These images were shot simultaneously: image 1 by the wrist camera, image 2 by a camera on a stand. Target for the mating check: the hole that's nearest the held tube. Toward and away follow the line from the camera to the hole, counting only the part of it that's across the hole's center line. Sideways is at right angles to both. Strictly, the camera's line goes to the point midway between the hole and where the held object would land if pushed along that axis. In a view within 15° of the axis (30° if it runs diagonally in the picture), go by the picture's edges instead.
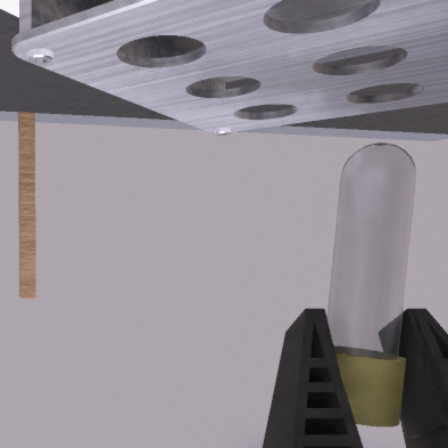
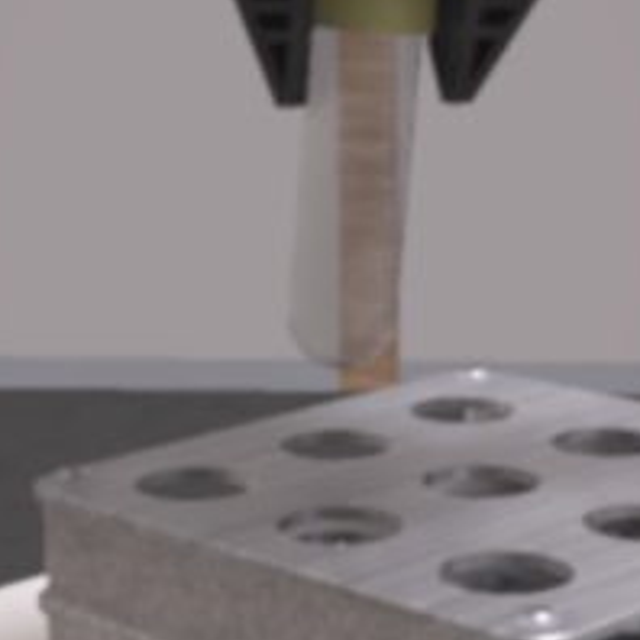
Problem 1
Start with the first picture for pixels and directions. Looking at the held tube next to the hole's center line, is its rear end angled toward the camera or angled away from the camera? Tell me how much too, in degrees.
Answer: toward, 4°
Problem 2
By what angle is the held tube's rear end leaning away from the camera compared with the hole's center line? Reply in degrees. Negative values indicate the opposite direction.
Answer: -4
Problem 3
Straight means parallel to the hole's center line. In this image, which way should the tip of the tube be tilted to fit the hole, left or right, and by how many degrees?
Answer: Left, 4 degrees
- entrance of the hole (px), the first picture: (383, 93)
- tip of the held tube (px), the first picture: (380, 144)
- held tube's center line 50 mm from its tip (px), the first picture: (359, 355)
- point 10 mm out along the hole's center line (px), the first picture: (381, 137)
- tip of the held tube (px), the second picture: (337, 366)
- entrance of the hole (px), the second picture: (336, 444)
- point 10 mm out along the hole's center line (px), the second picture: (336, 377)
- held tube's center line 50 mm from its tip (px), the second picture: (367, 20)
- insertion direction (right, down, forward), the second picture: [0.01, 0.99, 0.15]
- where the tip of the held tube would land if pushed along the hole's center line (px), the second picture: (338, 444)
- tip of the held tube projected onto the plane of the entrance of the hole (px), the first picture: (382, 93)
